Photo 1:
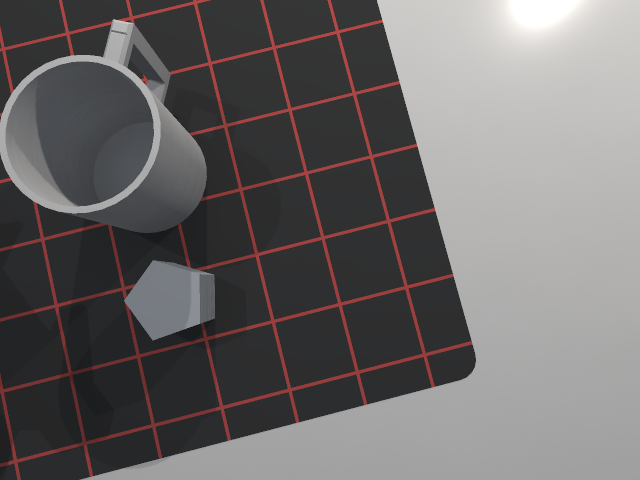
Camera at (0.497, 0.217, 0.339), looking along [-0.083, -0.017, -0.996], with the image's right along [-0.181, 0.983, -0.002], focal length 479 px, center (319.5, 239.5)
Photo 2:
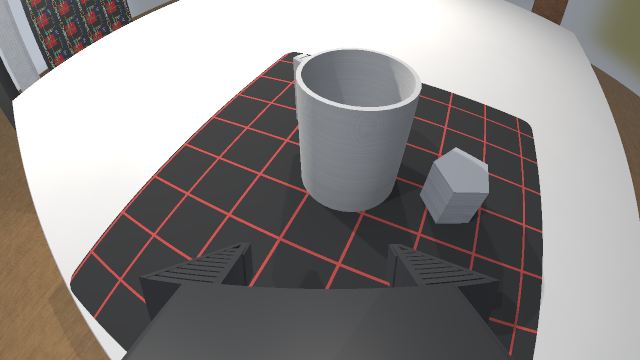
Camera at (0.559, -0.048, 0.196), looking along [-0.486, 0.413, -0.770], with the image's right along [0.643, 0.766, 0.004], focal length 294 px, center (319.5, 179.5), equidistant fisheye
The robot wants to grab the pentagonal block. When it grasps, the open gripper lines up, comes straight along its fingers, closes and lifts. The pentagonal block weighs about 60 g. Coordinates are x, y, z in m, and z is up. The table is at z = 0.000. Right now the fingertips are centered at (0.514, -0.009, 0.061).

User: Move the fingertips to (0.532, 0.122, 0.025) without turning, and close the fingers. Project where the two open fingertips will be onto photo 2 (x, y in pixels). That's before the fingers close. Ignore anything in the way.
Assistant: (421, 192) and (495, 192)

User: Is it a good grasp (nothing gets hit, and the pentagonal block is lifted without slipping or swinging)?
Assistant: Yes.
